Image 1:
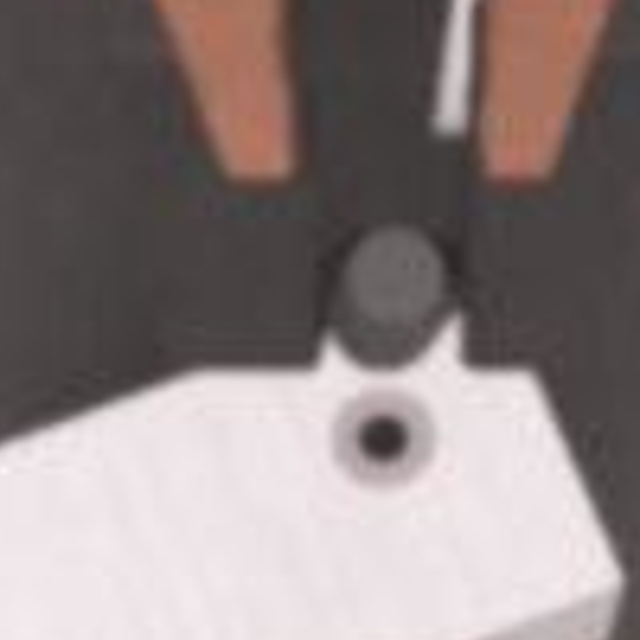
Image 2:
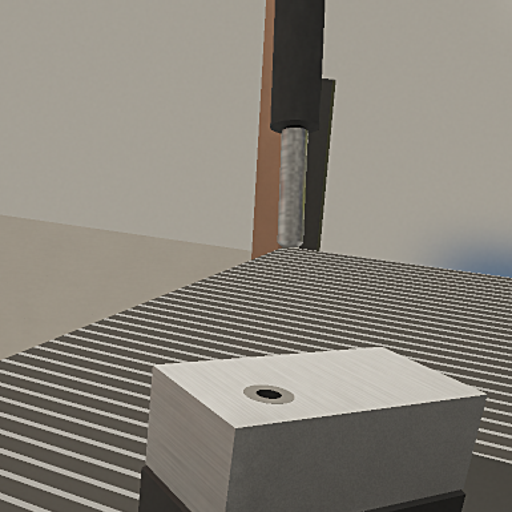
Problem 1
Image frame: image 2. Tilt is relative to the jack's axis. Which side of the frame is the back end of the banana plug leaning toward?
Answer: Left

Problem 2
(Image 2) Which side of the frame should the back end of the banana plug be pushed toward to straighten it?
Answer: Right

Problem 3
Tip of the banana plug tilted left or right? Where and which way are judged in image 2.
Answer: Right

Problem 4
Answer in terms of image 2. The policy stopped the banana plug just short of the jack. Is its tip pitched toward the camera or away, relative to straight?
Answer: Its tip is pitched toward the camera.

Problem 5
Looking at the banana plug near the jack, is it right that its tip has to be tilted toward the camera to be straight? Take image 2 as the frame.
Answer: No
